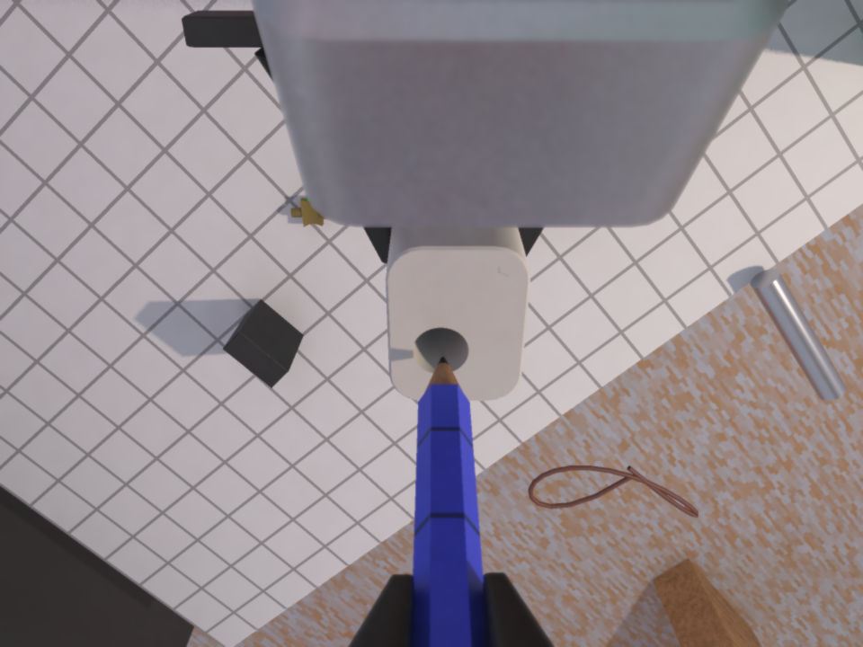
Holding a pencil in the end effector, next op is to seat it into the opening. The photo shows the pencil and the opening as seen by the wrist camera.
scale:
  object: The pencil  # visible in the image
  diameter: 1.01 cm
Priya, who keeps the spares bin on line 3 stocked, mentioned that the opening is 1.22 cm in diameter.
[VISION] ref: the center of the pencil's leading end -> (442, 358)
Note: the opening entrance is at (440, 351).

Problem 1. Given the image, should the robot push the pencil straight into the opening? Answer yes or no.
Yes. It's lined up and straight, so push it straight in.
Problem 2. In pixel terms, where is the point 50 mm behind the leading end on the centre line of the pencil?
(447, 551)
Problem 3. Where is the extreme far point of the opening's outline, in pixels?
(441, 374)
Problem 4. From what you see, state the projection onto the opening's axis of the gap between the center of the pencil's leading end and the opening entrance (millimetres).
2 mm
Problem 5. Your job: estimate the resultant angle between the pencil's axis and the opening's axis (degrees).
0°
